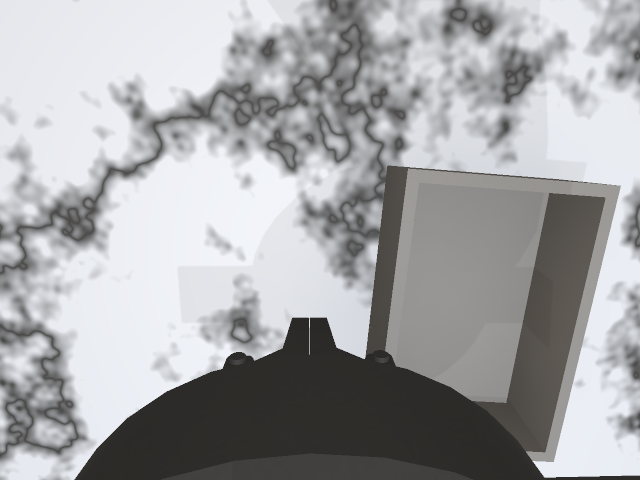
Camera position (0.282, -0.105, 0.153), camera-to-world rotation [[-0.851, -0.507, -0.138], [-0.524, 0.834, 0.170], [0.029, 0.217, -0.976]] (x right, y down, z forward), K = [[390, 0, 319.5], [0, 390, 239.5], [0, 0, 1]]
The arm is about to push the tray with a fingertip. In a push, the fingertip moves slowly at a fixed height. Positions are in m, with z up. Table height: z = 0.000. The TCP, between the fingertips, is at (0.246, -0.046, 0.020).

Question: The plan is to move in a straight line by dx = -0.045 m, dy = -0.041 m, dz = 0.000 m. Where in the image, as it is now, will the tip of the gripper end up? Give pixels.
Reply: (472, 313)

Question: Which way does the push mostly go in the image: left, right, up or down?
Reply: right

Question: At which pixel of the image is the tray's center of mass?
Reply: (464, 306)

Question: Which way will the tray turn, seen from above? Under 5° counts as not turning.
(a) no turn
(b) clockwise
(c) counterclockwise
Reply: a
